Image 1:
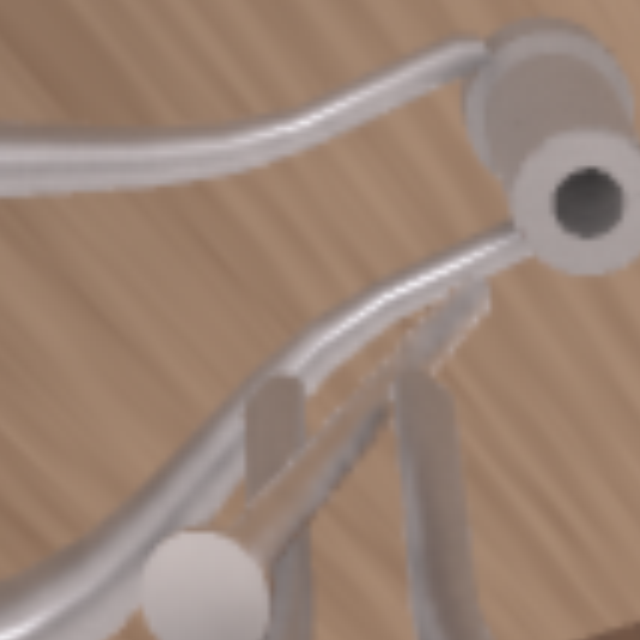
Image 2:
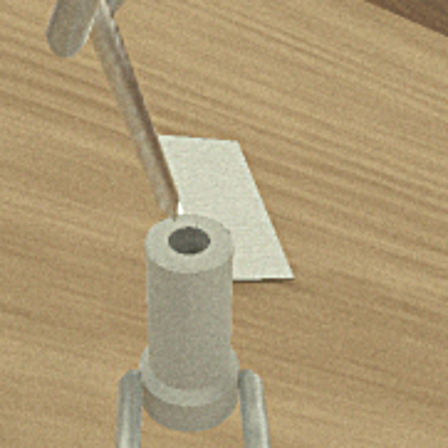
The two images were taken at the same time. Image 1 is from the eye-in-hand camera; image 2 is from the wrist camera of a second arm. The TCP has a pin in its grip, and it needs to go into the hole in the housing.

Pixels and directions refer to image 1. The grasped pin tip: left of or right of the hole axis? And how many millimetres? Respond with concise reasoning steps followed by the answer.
Tip at [483, 282], hole at [588, 203]
Gap along the axis ≈ 11.9 mm
Pushed straight in, it lands at [469, 230]
Its miss has a component of 121.3 px left
Scale that way ≈ 12.32 px/mm
Offset = 121.3 / 12.32 = 9.8 mm
So: left, 9.8 mm
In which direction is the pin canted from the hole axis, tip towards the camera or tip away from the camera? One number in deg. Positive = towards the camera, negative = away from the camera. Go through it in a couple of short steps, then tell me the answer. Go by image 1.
Tip at [483, 282]
50 mm back along its center line: [295, 495]
If it were straight, that would be at [569, 595]
The difference has a component of 161.6 px towards the camera
At about 16.8 px/mm, that's 161.6 / 16.8 = 9.6 mm
Its back end leans asin(9.6 / 50) = 11° that way, so its tip points away from the camera
So: -11
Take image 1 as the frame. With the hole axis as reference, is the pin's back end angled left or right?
left
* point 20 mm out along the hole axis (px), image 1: [626, 291]
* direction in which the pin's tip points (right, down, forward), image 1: [0.29, -0.03, 0.96]
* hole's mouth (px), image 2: [189, 240]
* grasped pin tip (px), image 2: [175, 219]
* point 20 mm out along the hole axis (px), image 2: [189, 123]
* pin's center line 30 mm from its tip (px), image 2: [112, 55]
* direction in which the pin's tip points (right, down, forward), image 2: [0.23, 0.66, 0.71]
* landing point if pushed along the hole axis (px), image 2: [175, 289]
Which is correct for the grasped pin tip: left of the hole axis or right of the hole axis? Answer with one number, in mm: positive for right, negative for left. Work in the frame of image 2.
-1.8
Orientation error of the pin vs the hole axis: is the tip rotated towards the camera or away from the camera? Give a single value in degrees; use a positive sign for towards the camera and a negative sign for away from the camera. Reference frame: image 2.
-14
